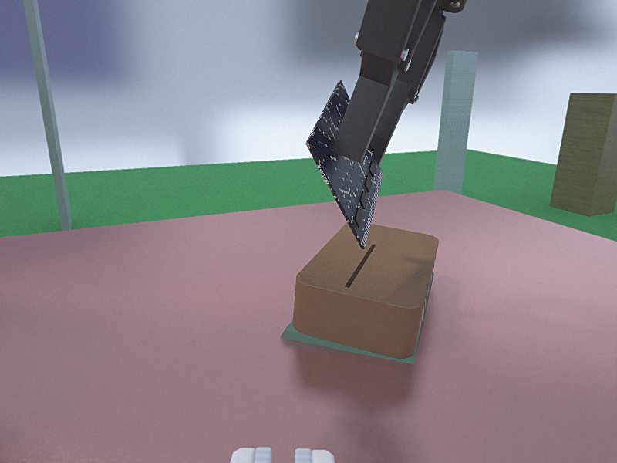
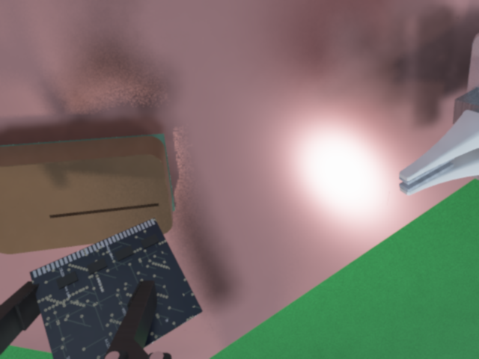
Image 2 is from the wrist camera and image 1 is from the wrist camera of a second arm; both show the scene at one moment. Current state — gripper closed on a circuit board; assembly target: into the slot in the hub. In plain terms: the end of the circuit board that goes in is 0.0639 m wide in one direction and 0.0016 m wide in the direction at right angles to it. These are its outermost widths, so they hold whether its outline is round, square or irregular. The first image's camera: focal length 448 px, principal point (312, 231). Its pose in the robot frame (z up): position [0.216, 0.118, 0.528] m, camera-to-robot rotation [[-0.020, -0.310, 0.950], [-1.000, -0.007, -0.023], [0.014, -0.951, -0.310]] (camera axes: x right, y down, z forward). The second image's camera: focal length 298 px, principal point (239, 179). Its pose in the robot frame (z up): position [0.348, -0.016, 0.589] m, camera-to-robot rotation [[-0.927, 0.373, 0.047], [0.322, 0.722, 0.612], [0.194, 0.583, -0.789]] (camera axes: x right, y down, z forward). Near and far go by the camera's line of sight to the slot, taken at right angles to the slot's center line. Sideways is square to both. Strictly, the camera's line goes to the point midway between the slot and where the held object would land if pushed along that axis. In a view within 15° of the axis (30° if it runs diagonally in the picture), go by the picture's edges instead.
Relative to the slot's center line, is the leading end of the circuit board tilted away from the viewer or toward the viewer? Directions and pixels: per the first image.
Away

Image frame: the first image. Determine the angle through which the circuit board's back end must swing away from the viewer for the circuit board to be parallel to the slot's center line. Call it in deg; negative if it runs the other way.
+20

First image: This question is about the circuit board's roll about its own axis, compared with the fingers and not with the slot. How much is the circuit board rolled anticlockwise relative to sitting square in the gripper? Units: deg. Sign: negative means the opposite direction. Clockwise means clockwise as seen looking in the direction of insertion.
-13

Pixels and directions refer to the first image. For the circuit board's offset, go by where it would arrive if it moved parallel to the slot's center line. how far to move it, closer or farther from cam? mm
farther, 2 mm

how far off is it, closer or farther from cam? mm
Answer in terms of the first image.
closer, 2 mm

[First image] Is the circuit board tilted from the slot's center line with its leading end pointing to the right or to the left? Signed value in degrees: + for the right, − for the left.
+28

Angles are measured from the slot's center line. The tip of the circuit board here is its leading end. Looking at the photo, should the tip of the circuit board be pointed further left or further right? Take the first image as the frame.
It should be pointed further left.

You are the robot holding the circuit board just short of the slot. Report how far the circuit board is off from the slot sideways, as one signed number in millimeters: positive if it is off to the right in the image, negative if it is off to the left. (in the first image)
+2 mm

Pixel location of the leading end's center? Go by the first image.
(373, 208)

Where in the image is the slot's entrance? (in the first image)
(362, 263)

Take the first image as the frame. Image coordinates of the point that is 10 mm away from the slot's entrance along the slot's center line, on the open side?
(364, 246)

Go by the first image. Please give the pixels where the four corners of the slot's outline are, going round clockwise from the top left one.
(372, 244), (376, 245), (349, 287), (344, 286)

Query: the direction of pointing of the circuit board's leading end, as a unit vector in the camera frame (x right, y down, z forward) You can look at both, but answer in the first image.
[0.44, 0.75, 0.49]

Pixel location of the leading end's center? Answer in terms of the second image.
(97, 242)

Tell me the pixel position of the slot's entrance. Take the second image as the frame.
(105, 210)

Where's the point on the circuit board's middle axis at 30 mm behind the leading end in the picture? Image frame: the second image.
(117, 293)

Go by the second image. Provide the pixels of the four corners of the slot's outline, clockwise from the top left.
(49, 215), (157, 203), (158, 206), (51, 218)

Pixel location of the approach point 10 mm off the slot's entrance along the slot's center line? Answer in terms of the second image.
(102, 220)

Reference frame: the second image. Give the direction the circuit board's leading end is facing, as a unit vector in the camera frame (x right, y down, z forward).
[-0.53, -0.75, 0.41]

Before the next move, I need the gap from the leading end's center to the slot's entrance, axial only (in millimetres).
32 mm

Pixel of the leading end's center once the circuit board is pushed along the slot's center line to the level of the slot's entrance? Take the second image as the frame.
(107, 206)

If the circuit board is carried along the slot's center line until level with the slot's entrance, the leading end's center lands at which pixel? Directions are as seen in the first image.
(366, 265)
